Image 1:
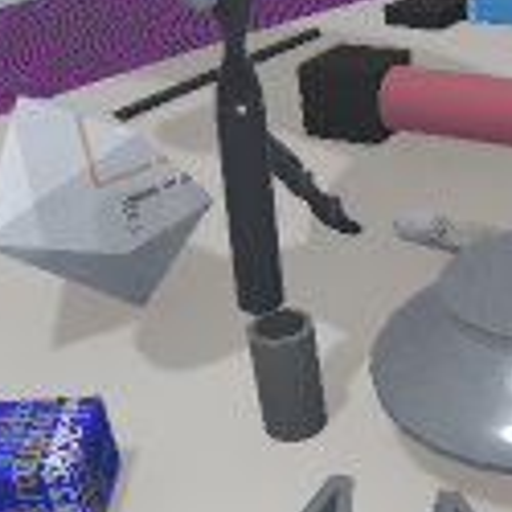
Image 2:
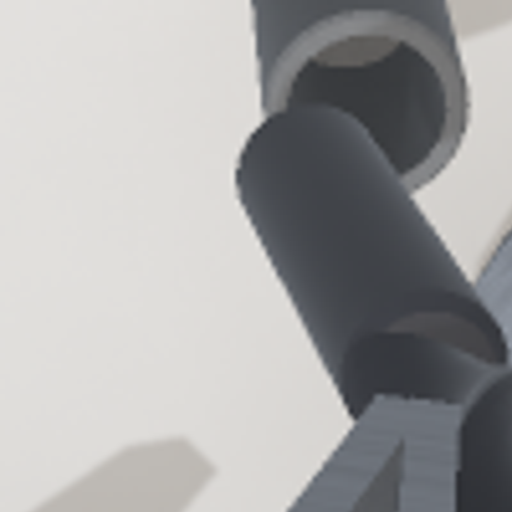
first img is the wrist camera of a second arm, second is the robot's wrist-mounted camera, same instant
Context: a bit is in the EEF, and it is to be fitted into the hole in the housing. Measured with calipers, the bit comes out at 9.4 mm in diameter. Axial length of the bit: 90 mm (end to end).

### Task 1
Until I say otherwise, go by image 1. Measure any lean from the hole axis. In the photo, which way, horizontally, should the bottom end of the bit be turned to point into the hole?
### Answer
Right
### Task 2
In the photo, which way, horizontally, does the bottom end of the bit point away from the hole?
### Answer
Left
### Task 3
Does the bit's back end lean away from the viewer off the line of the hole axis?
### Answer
yes
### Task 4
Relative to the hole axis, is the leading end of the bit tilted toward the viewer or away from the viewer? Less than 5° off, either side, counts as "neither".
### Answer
toward
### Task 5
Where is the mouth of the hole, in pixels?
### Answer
(279, 324)
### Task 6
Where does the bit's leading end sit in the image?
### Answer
(261, 307)
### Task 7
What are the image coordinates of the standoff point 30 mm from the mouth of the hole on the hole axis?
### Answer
(258, 190)
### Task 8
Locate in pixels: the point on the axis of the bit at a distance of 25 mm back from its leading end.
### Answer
(248, 184)
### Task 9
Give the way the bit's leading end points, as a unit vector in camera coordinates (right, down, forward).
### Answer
[0.06, 0.92, 0.39]
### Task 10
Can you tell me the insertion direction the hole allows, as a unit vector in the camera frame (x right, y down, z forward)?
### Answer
[0.08, 0.85, 0.53]
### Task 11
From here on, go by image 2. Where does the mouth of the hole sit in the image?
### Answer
(366, 110)
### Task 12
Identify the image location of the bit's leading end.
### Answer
(306, 170)
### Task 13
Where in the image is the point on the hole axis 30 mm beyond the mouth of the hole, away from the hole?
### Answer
(399, 294)
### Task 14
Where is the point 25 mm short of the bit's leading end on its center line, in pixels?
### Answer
(376, 289)
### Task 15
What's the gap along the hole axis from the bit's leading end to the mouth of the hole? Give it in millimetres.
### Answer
6.8 mm
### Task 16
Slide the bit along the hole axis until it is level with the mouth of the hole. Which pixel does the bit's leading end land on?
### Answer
(301, 132)
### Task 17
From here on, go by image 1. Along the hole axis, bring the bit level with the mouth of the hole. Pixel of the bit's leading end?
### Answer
(266, 336)
